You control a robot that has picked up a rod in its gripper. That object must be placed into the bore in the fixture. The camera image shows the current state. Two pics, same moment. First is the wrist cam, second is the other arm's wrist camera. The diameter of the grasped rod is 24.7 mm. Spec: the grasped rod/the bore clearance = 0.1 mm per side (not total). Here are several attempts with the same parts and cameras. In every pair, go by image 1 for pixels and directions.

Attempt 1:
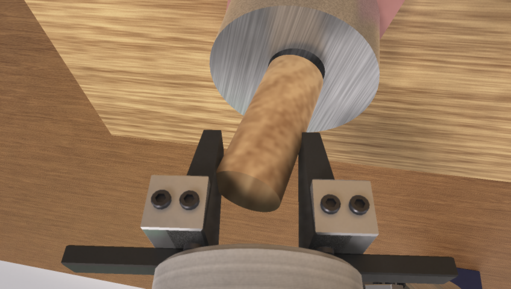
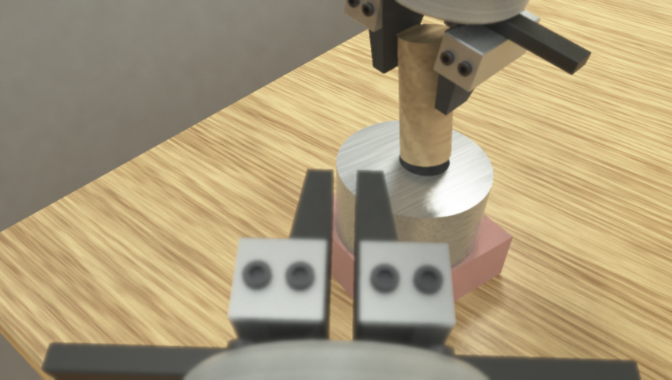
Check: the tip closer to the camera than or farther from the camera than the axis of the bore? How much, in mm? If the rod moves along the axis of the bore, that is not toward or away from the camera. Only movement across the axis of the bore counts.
0.0 mm
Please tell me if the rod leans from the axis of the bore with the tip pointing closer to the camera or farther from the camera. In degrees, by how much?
0 deg
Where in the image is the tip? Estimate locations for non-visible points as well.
[294, 78]
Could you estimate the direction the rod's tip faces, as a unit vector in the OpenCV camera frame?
[0.34, -0.76, 0.55]
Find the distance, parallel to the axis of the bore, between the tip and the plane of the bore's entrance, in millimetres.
4.3 mm

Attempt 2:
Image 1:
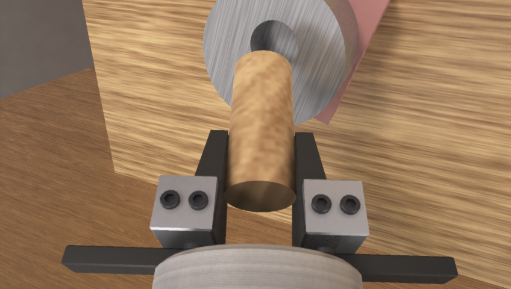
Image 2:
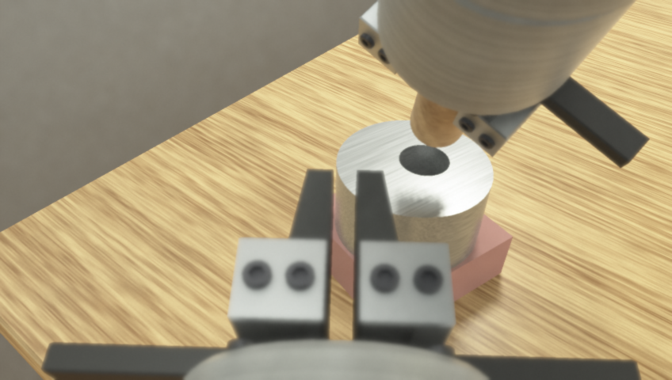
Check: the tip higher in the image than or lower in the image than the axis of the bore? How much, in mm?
lower, 4.6 mm
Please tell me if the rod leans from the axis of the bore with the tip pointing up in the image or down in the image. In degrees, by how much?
up, 28 deg
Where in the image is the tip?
[263, 72]
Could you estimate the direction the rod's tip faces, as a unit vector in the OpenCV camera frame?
[0.03, -0.83, 0.56]
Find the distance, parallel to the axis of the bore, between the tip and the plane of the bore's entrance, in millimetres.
27.2 mm

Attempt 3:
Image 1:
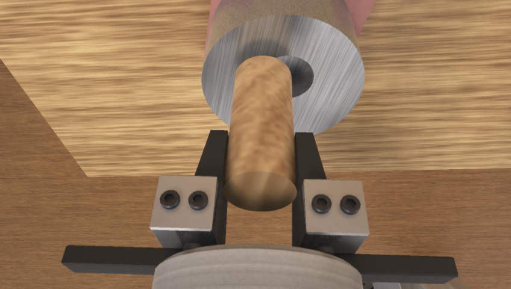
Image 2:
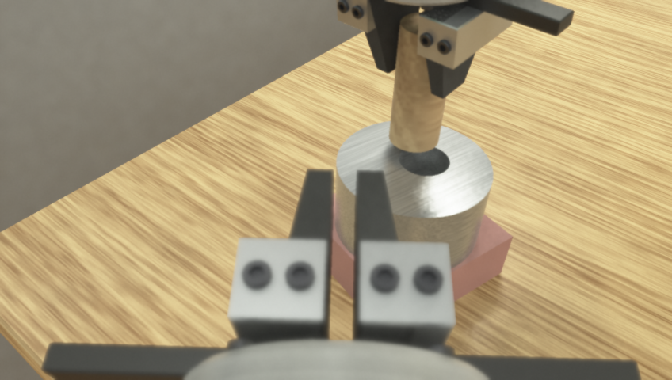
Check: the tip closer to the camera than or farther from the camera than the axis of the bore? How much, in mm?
closer, 4.8 mm
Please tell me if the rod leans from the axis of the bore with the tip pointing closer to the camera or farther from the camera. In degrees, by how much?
0 deg
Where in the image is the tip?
[263, 78]
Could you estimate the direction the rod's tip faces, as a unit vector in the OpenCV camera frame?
[0.03, -0.76, 0.65]
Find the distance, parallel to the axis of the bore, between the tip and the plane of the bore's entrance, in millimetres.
5.9 mm

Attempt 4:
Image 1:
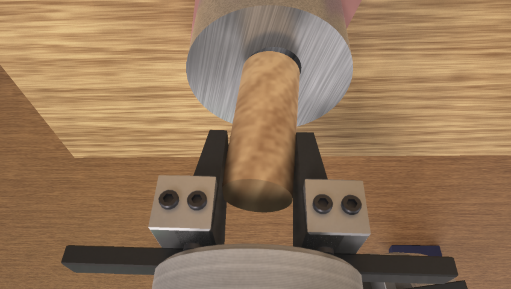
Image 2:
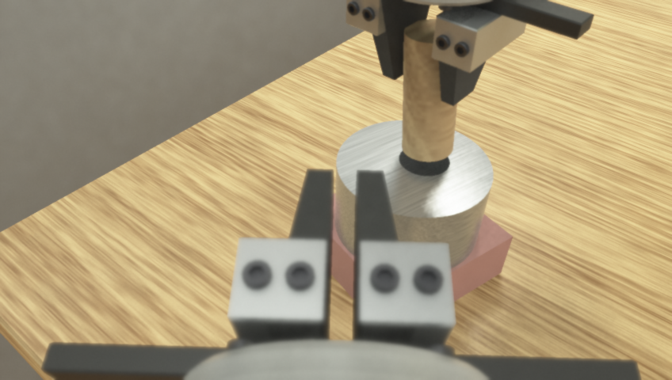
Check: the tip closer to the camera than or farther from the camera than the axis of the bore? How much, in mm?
closer, 3.0 mm
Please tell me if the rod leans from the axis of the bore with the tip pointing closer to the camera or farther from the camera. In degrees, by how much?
closer, 2 deg
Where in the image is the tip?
[270, 73]
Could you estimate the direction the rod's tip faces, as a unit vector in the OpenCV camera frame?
[0.11, -0.82, 0.56]
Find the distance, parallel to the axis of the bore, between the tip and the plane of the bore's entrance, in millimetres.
5.9 mm
